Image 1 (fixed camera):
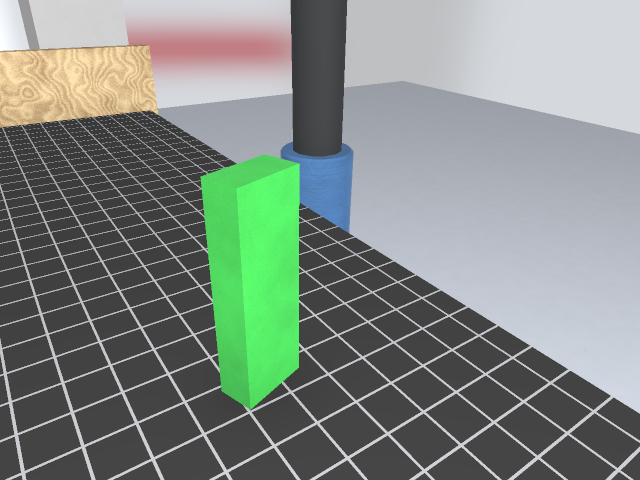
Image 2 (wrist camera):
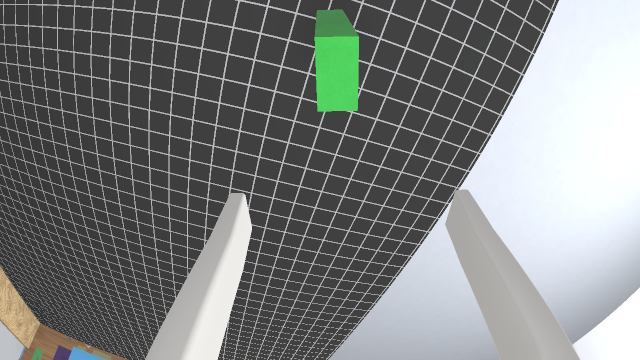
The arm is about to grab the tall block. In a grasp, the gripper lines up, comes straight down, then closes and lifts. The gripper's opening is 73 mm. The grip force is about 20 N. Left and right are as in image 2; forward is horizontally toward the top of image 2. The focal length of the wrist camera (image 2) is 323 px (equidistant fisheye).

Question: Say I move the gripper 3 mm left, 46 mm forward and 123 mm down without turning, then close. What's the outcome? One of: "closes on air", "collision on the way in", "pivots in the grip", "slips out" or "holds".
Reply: holds

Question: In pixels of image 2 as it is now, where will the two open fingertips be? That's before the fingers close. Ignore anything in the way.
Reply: (274, 22) and (390, 22)

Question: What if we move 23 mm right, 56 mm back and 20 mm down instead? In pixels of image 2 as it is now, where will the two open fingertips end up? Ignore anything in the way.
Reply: (315, 266) and (450, 260)

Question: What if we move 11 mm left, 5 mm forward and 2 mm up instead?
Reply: (213, 205) and (425, 203)
